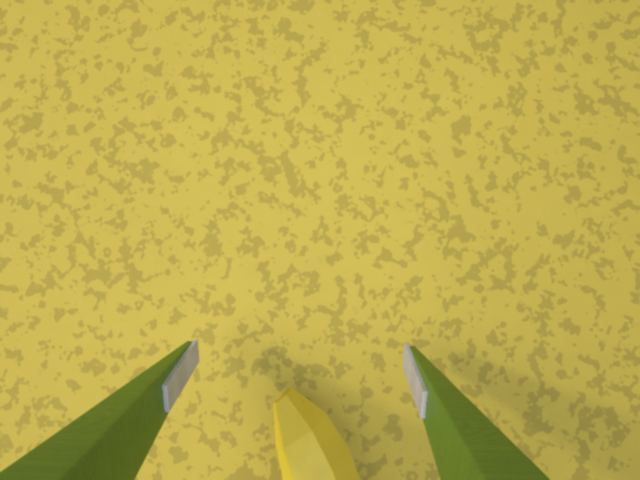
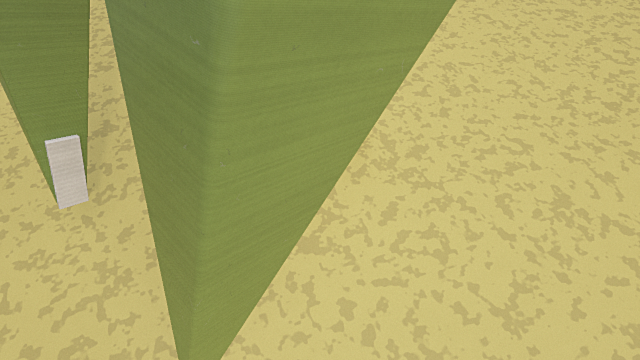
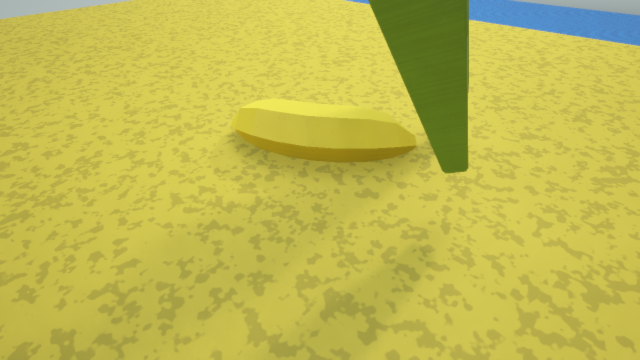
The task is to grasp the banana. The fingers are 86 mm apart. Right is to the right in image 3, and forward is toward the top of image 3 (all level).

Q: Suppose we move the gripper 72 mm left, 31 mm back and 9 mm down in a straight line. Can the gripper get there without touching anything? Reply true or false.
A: false
